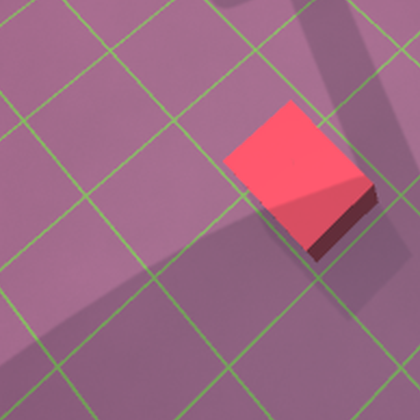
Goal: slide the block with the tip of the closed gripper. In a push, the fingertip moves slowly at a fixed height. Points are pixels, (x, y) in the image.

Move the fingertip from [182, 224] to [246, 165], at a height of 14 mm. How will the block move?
It slides, and turns clockwise by about 40° (seen from above).
